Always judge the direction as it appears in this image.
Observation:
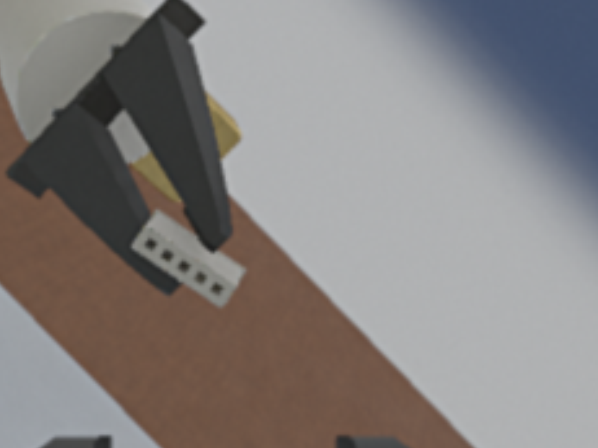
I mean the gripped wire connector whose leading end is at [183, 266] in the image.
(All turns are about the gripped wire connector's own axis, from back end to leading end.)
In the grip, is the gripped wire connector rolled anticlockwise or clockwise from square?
anticlockwise
